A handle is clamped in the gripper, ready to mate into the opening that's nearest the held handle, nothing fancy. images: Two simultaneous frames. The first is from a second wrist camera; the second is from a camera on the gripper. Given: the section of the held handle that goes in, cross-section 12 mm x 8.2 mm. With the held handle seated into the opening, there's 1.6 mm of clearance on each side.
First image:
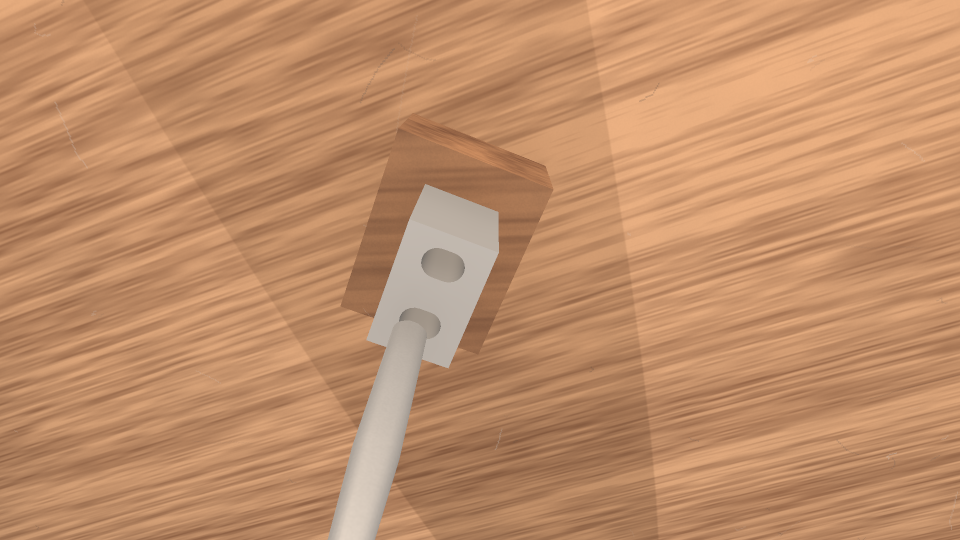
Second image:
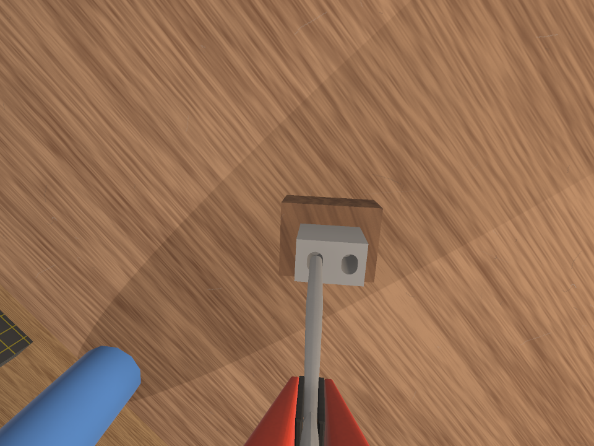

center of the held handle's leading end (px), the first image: [411, 327]
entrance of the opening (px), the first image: [419, 323]
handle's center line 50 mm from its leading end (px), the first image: [385, 420]
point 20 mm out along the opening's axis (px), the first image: [412, 353]
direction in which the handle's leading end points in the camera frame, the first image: [0.03, -0.40, 0.92]
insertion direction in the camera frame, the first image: [0.03, -0.40, 0.92]
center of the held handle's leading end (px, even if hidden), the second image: [316, 261]
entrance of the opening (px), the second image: [314, 262]
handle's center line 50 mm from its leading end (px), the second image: [314, 297]
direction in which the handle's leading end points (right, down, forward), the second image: [0.08, -0.24, 0.97]
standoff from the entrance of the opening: 5.9 mm
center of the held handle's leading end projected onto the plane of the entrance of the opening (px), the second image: [316, 258]
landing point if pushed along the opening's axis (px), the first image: [413, 319]

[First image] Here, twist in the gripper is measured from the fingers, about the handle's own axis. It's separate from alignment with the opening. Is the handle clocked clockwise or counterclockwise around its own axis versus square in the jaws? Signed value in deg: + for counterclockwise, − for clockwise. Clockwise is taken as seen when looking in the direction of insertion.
-1

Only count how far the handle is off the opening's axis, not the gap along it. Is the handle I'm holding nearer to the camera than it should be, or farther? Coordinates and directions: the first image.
It's nearer than it should be.

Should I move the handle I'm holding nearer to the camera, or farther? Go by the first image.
I should move it farther.

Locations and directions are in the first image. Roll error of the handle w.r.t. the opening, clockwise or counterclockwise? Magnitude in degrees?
0 degrees

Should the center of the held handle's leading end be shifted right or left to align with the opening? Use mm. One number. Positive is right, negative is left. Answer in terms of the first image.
2.5

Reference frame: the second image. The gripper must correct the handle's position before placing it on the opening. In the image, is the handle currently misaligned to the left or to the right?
To the right

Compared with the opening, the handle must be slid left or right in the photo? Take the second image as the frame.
Left
